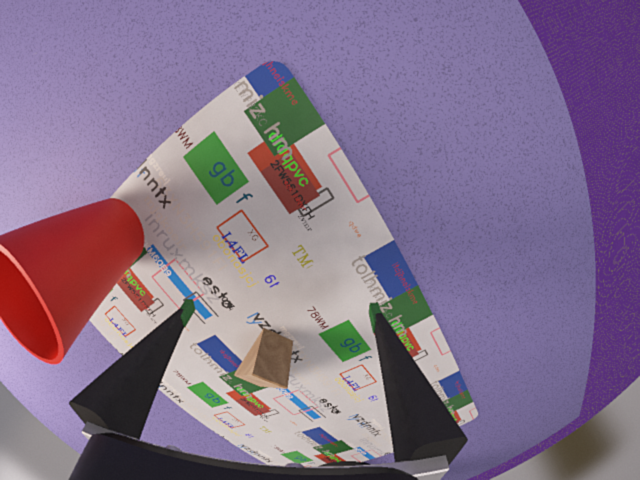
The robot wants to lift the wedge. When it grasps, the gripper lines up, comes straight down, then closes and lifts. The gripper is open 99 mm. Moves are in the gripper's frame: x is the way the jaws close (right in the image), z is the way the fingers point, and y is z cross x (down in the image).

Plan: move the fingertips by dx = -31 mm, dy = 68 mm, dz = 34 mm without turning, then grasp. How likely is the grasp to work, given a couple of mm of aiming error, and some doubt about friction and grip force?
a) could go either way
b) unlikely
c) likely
c

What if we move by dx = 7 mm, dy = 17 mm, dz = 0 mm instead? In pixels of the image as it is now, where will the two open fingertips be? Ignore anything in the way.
[211, 327] and [378, 330]

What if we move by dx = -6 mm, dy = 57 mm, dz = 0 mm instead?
[206, 369] and [351, 376]

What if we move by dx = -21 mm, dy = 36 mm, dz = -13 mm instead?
[172, 359] and [330, 370]

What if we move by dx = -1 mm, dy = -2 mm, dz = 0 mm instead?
[192, 301] and [366, 305]

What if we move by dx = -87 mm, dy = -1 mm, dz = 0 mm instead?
[89, 292] and [213, 304]

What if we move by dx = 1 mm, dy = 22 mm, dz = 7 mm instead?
[206, 326] and [365, 330]

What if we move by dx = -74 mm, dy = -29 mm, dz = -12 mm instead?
[78, 265] and [220, 271]
